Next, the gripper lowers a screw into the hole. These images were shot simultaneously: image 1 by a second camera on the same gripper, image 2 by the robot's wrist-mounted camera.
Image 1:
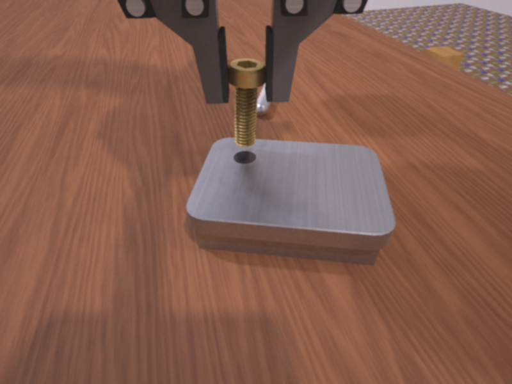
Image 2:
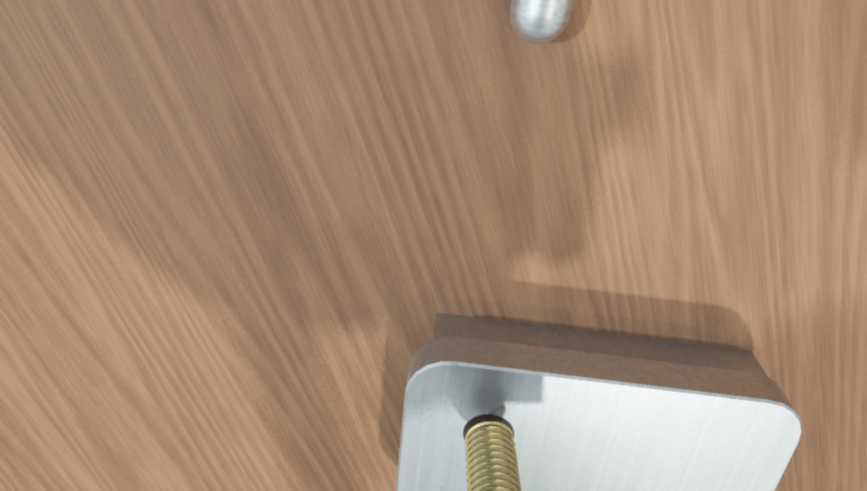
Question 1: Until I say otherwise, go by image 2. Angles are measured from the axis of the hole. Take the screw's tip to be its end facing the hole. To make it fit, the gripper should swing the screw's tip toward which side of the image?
Right

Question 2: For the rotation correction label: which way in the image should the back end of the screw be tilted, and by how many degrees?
Left, 3.3°

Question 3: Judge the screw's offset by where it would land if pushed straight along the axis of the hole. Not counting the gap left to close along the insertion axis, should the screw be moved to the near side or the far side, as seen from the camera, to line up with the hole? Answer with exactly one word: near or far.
far

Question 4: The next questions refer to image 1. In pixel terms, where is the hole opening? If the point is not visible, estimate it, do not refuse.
[244, 157]

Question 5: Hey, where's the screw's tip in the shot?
[244, 142]

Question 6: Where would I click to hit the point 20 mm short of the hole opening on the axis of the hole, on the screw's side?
[242, 108]

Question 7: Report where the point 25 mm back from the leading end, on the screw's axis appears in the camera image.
[246, 77]

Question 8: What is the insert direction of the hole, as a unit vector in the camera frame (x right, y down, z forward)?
[0.01, 0.76, 0.65]

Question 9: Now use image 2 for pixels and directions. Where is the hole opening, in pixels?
[488, 433]

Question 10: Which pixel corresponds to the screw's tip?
[489, 438]

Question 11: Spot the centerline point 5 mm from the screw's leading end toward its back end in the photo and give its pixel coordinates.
[491, 462]

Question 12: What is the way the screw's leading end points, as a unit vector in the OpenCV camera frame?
[0.00, -0.47, 0.88]

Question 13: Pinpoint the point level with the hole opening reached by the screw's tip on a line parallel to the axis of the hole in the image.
[489, 418]

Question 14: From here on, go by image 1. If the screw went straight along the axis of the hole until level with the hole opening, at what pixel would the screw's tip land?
[245, 152]

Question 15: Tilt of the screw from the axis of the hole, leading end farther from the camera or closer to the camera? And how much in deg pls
farther, 1.1°
